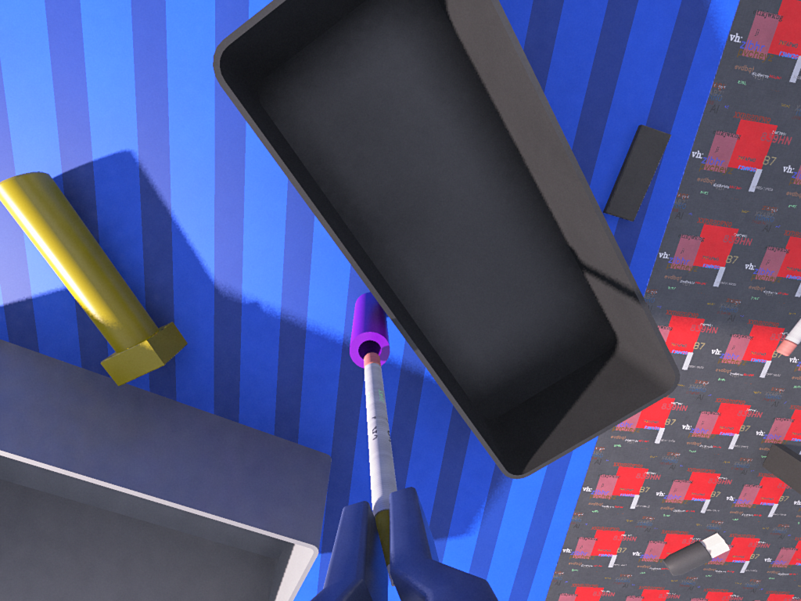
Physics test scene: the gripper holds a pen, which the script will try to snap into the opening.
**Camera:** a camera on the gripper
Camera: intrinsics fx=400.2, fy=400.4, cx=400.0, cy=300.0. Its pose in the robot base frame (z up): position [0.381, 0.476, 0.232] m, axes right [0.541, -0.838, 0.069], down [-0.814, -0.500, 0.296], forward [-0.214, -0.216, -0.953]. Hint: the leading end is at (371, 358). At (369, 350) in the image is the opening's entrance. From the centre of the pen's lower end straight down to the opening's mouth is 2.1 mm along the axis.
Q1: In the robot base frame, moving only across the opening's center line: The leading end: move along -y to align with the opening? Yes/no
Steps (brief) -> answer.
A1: Move right ≈ -1.0 mm, along [0.52, -0.85, 0.00]
Move to the far side ≈ -2.9 mm, along [-0.85, -0.52, 0.00]
y: -1.0 × -0.85 + -2.9 × -0.52 = 2.4 mm
=> No
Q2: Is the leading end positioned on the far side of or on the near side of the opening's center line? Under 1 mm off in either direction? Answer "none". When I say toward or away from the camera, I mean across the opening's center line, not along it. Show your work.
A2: Leading end at (371, 358), opening at (369, 350)
Gap along the axis ≈ 2.1 mm
Pushed straight in, it lands at (371, 356)
Its miss has a component of 5.7 px to the far side
Scale that way ≈ 2.01 px/mm
Offset = 5.7 / 2.01 = 2.8 mm
=> Far side
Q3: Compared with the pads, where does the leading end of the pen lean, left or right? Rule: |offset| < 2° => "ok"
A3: ok
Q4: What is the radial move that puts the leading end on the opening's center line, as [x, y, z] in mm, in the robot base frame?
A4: [1.9, 2.3, 0.0]
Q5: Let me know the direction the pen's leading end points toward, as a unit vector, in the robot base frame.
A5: [0.06, 0.09, -0.99]
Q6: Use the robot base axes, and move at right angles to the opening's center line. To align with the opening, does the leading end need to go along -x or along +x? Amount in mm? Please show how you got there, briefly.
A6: Move right ≈ -1.0 mm, along [0.52, -0.85, 0.00]
Move to the far side ≈ -2.9 mm, along [-0.85, -0.52, 0.00]
x: -1.0 × 0.52 + -2.9 × -0.85 = 1.9 mm
=> 1.9 mm +x
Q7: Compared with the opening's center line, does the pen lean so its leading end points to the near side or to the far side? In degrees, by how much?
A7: 6° to the near side
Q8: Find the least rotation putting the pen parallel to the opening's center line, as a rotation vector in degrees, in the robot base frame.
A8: [-5, 3, 0]
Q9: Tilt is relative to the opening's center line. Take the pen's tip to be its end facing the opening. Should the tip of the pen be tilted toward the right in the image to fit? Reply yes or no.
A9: yes
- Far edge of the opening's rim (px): (369, 361)
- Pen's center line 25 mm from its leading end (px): (375, 391)
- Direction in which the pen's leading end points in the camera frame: [-0.11, -0.39, 0.91]
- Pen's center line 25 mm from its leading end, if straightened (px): (371, 385)
